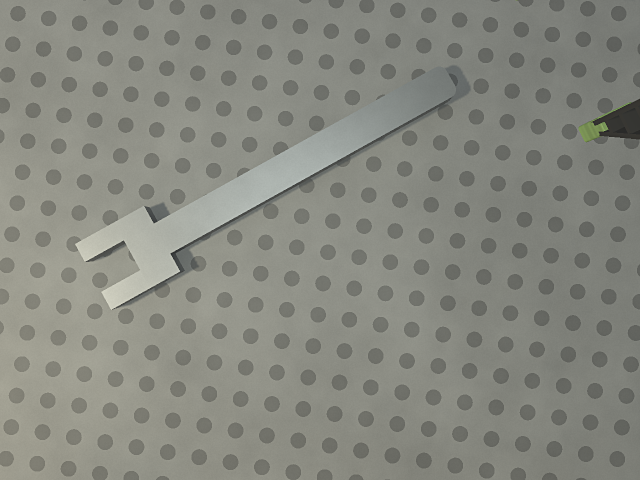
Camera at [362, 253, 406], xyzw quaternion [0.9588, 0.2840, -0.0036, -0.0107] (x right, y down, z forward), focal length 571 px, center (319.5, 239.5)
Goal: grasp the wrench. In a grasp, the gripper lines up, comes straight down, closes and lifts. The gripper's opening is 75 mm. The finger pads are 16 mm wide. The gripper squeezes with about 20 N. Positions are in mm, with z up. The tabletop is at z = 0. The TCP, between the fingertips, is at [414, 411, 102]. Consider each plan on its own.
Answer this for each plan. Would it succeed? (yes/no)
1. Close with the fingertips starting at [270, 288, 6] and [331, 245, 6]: yes
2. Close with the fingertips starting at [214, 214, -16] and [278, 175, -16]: no
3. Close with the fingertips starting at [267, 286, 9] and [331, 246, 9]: yes
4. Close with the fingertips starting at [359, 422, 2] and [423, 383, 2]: no
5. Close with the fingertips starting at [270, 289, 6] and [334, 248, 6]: yes
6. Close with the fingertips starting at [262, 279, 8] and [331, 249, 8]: yes
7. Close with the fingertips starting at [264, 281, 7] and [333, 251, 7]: yes
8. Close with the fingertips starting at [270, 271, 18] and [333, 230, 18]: no
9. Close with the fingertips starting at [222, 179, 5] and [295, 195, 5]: no
